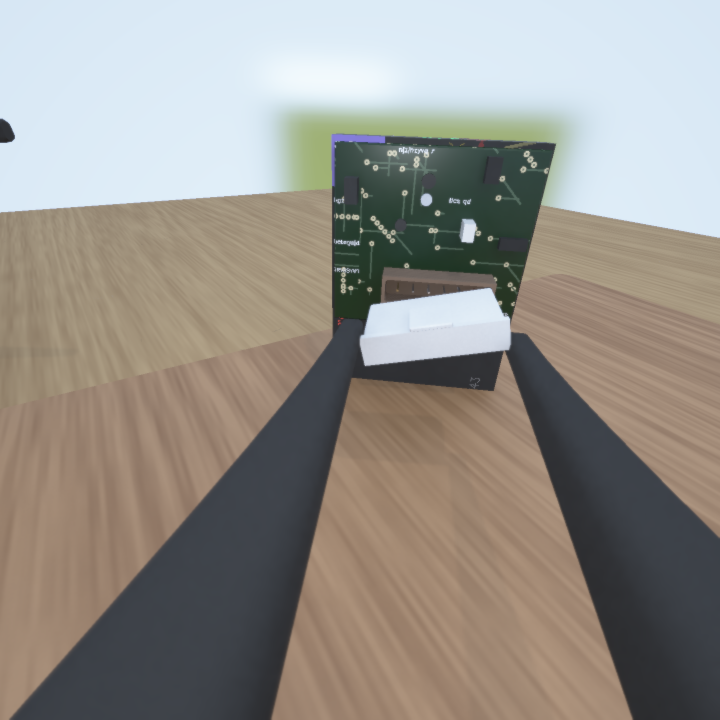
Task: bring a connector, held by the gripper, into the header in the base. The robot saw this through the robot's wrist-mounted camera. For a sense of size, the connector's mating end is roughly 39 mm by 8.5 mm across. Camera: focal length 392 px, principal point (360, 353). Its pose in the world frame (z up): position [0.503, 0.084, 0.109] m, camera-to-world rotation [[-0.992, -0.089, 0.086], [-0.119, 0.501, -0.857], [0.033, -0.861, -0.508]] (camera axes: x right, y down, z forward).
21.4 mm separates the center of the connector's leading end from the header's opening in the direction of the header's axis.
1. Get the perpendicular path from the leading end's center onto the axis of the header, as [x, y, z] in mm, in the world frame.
[-3.6, 0.0, -3.6]

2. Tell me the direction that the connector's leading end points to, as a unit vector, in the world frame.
[0.00, -1.00, 0.00]

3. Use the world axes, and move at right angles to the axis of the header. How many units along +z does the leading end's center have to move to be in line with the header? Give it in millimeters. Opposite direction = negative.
-3.6

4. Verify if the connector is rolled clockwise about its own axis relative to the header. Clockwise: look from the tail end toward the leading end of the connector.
No

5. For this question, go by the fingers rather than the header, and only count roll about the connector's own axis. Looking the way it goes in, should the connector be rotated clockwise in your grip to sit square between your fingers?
Yes

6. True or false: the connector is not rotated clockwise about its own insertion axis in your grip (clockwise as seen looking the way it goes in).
True

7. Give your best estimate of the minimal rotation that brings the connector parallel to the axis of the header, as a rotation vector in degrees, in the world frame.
[0, 0, 0]

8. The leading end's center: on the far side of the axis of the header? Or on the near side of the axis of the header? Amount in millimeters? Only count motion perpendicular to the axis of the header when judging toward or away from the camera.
4.3 mm to the near side

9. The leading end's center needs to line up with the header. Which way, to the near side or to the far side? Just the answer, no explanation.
Far side
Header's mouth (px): (436, 295)
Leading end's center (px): (430, 308)
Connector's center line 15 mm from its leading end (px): (432, 328)
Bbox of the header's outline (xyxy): [384, 279, 492, 310]
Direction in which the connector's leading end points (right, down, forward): [0.12, -0.50, 0.86]
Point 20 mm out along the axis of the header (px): (439, 317)
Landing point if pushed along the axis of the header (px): (428, 285)
